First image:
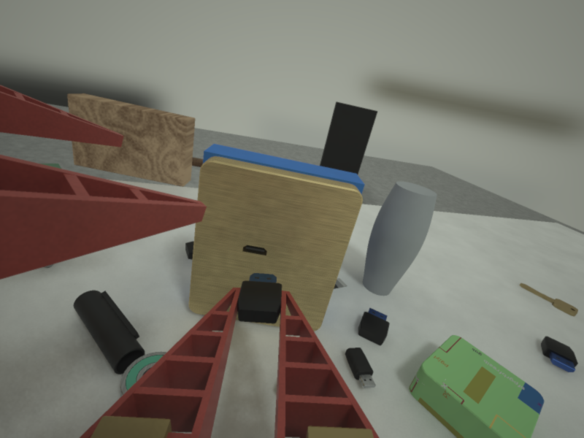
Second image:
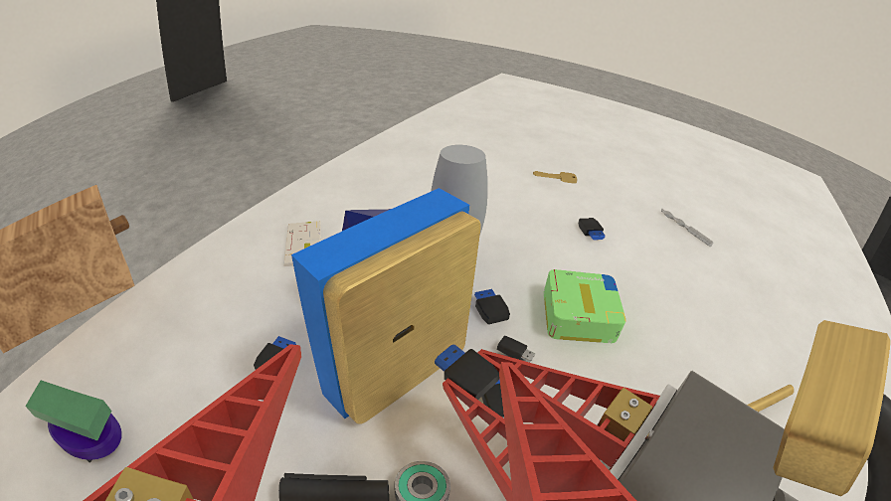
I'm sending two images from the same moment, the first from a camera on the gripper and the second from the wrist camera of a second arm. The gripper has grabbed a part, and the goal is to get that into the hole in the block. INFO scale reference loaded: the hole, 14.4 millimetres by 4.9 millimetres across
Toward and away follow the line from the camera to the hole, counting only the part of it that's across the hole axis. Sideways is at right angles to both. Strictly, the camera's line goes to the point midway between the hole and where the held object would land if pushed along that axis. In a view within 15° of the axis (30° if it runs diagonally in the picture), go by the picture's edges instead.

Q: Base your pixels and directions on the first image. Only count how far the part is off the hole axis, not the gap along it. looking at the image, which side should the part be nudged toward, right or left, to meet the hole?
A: left
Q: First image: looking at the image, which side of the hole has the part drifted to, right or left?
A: right
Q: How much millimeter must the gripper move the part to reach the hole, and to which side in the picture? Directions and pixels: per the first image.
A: 7.2 mm to the left
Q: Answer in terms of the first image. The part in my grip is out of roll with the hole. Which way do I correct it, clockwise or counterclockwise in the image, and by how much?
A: Clockwise, by 7°.
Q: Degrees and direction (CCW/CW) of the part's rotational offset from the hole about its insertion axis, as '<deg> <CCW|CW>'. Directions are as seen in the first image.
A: 7 CCW
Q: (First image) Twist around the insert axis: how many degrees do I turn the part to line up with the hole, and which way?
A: 7°, clockwise
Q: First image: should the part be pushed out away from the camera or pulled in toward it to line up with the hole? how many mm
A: pulled in toward the camera, 1.8 mm
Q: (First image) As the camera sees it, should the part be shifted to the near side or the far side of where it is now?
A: the near side
